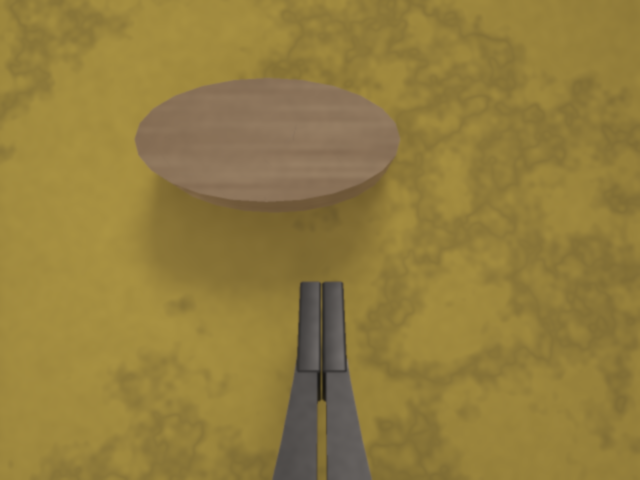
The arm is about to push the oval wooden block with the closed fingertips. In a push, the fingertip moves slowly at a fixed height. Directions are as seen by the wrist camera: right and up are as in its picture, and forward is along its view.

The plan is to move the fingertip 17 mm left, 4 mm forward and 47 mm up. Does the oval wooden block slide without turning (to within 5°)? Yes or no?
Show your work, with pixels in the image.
The push goes from [321, 299] to [272, 162].
In the image, it goes mostly up.
The center of mass is at [271, 149]. Projected to the push's height, it's at [269, 145].
The push's line passes through the center of mass.
Pushing up, through the center of mass, slides it with almost no turn.
Answer: Yes
